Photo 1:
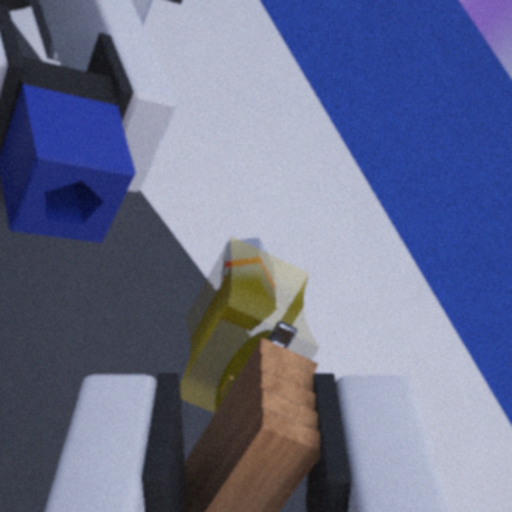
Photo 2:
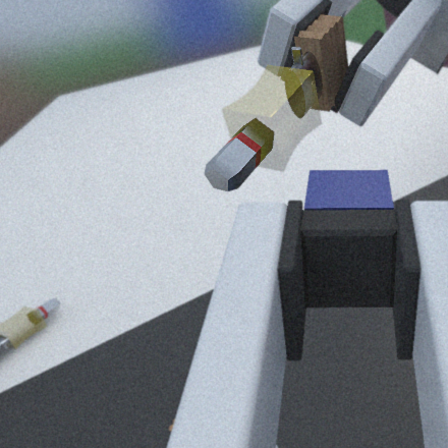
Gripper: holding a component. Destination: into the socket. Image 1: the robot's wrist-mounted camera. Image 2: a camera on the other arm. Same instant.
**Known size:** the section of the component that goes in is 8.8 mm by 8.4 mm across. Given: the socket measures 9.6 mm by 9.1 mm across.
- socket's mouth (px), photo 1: (72, 204)
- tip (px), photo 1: (246, 253)
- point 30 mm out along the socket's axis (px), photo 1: (106, 361)
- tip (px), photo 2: (217, 180)
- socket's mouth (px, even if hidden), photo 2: (348, 204)
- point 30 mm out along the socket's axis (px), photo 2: (348, 148)
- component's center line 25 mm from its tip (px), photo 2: (274, 117)
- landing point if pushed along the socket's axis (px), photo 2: (209, 196)
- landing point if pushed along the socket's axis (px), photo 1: (234, 220)
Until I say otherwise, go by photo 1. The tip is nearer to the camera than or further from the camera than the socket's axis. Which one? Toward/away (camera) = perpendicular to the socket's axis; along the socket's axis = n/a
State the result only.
further
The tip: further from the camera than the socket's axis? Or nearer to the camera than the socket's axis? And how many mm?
14.3 mm further
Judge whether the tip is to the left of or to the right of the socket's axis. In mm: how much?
24.8 mm right
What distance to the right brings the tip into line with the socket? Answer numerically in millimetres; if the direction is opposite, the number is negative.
-24.8
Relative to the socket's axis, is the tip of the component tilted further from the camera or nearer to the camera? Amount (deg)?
27 degrees further
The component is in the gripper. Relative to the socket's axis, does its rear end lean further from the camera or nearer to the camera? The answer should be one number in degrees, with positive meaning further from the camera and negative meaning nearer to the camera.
-27
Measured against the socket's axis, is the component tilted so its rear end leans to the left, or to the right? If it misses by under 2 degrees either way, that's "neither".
left
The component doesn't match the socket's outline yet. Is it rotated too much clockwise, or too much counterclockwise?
It's rotated too much clockwise.
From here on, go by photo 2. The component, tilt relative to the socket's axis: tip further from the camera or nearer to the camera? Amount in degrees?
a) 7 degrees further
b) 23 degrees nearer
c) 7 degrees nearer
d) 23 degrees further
d
